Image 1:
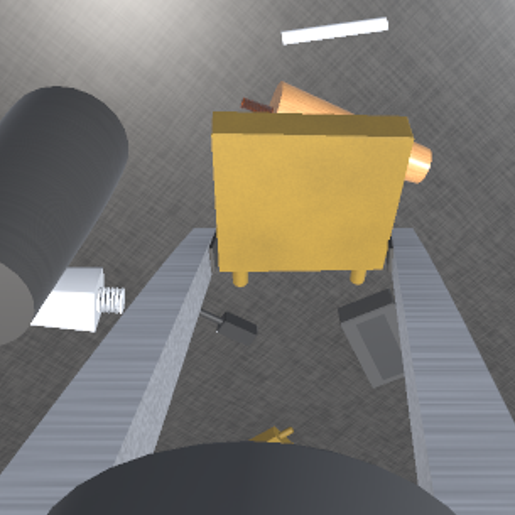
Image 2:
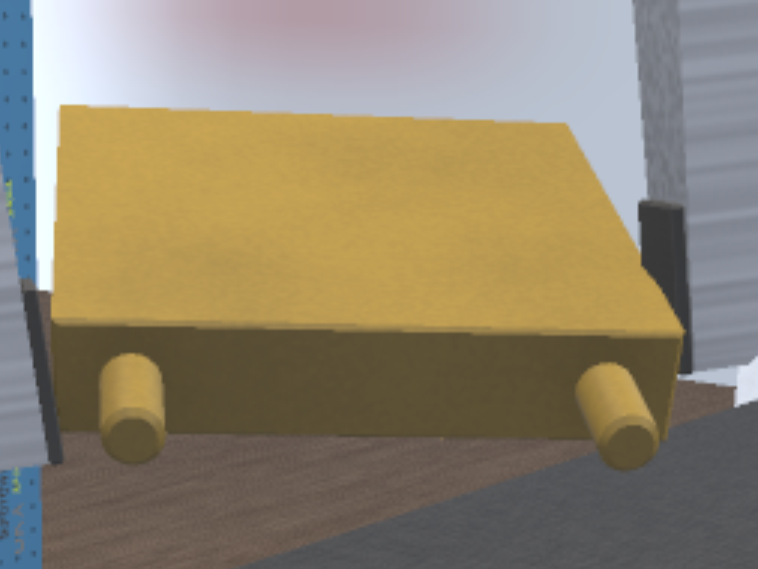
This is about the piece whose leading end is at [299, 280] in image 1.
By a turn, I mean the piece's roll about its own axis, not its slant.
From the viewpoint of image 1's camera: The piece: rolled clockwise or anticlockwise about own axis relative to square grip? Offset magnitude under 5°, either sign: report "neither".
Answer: anticlockwise
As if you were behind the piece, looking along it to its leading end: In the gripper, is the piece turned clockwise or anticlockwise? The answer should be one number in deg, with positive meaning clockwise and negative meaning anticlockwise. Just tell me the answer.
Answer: -6.6
